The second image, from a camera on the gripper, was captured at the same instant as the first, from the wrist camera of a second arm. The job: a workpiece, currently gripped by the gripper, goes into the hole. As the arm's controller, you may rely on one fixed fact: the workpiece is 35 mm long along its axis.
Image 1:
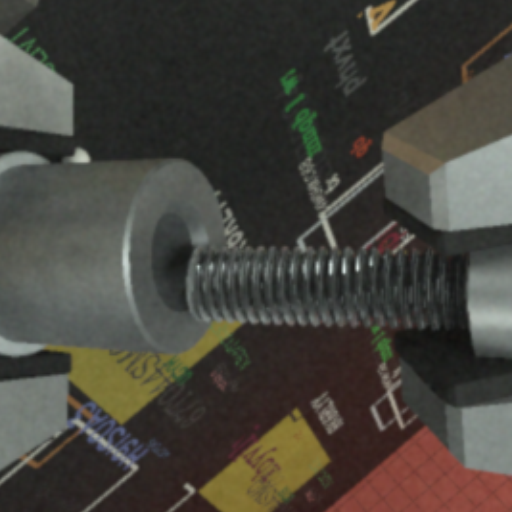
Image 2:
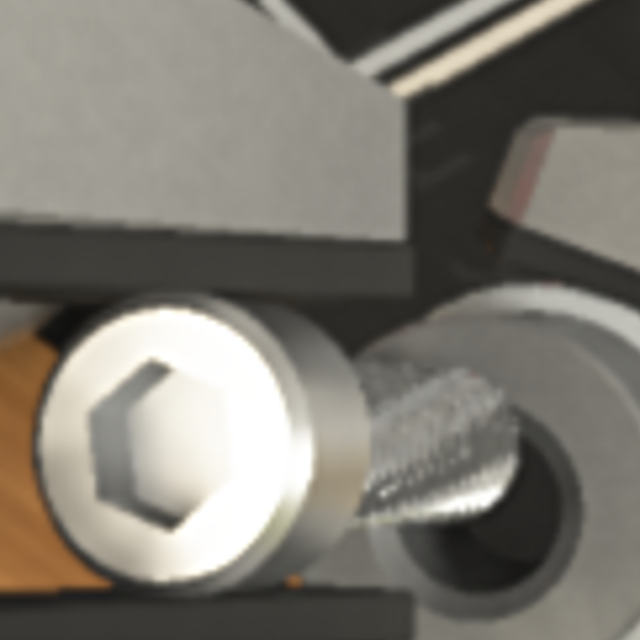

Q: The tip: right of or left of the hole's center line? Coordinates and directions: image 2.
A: left
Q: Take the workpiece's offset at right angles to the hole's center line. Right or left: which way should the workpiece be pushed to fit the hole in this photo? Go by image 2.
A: It should be pushed to the right.
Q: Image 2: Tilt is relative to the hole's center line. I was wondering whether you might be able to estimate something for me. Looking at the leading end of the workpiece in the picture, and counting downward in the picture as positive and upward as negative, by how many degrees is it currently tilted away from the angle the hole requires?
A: +3.0°
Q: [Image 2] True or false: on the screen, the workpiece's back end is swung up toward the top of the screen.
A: True
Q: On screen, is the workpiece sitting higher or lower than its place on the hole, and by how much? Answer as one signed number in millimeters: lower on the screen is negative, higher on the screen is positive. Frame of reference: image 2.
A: +3.5 mm
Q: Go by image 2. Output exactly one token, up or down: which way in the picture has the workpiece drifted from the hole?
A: up
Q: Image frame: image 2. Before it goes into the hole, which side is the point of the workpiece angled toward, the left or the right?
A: It's angled toward the right.
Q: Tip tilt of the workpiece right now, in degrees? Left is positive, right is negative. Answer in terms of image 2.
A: -9.0°
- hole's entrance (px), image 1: (181, 255)
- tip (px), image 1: (198, 283)
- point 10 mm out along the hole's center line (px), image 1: (269, 257)
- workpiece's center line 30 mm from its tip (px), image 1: (502, 290)
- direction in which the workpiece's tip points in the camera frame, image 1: [-0.91, 0.02, 0.41]
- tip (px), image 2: (450, 443)
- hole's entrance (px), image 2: (474, 510)
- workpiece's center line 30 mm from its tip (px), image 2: (214, 444)
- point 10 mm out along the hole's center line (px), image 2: (438, 526)
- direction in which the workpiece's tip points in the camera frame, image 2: [0.29, 0.07, 0.96]
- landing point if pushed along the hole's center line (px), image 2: (452, 442)
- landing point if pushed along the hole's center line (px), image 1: (192, 283)
